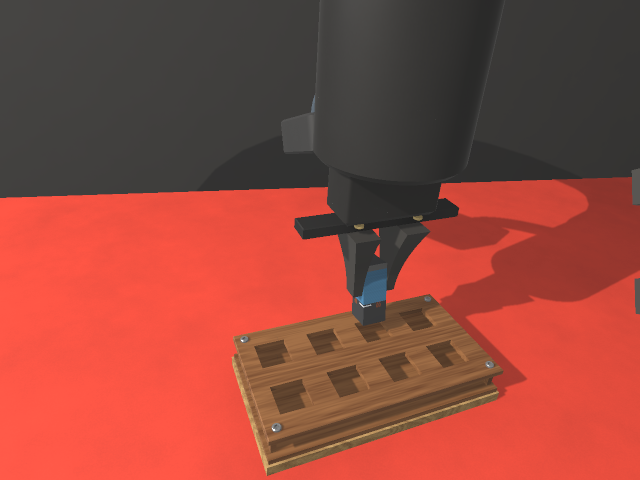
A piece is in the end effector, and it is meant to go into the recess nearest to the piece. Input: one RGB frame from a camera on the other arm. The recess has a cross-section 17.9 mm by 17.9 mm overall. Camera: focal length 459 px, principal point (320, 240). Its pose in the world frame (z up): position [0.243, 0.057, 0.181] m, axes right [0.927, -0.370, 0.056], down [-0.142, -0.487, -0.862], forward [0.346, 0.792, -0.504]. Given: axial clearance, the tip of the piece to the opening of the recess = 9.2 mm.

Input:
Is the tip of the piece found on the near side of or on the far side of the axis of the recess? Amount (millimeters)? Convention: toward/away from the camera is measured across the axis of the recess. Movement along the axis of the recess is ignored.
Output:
Near side, 1 mm

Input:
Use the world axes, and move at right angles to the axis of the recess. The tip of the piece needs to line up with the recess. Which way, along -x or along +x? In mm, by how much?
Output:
+x, 4 mm

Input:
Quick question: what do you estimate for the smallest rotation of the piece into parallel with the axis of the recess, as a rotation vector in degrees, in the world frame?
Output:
[10, 1, 0]

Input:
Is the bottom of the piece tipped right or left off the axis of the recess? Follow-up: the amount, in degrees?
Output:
Right, 6 deg

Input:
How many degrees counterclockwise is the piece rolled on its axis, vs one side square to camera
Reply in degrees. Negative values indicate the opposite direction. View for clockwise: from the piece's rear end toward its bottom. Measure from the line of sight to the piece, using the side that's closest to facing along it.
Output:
28

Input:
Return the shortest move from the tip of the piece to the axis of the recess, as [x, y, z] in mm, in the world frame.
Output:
[4.0, -1.4, 0.0]

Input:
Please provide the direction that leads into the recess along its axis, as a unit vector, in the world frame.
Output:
[0.00, 0.00, -1.00]

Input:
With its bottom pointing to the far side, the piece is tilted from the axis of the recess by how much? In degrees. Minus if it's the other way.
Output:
-8

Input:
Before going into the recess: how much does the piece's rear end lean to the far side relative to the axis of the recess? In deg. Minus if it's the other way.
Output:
8

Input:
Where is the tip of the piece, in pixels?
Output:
(368, 317)

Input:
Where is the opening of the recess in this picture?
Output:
(373, 329)

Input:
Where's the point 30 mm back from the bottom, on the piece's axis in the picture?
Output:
(369, 272)

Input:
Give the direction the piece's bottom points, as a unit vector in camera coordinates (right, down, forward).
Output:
[0.02, 0.93, 0.36]

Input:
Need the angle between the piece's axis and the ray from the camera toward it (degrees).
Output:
59 deg

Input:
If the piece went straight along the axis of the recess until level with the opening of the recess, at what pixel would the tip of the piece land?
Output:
(366, 329)

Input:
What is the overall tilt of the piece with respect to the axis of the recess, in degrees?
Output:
10 deg
